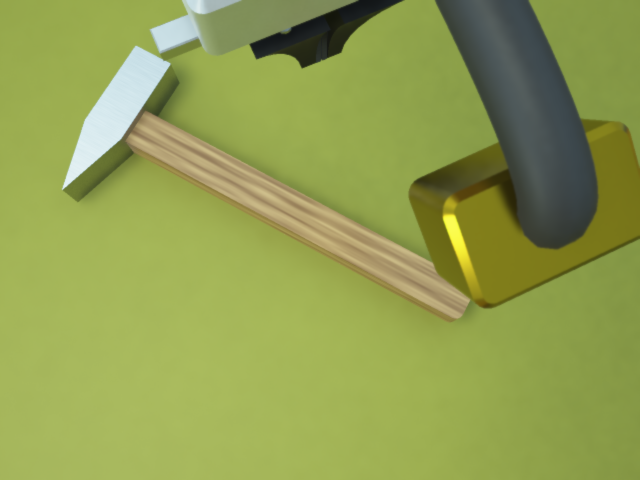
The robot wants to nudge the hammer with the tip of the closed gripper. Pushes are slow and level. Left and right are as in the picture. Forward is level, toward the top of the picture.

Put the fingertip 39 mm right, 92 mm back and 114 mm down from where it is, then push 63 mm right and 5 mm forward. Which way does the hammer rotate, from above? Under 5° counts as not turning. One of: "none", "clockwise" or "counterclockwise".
none
